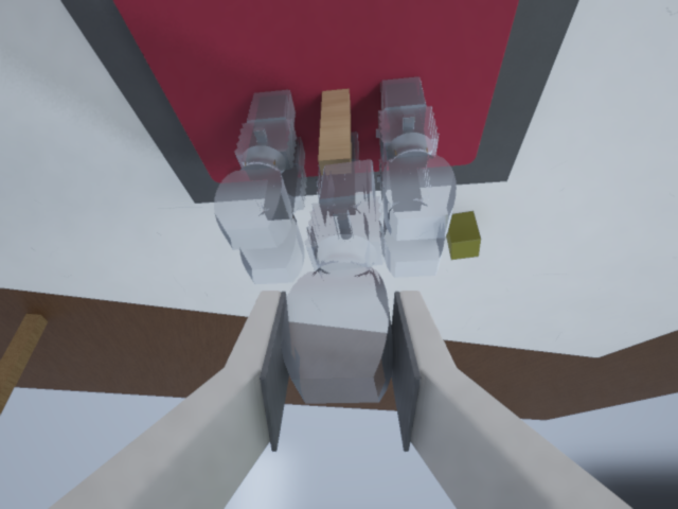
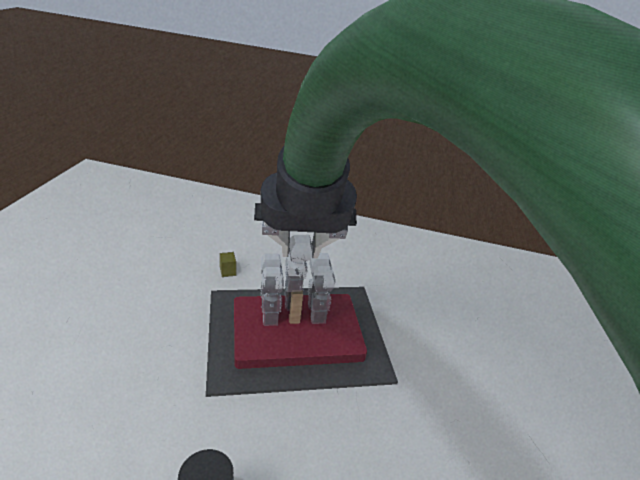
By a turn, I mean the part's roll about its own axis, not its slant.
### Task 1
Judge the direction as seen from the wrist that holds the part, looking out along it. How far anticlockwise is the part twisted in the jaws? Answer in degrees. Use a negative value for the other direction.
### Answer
10
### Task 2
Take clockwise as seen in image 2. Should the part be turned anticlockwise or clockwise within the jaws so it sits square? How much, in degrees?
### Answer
clockwise, 10°
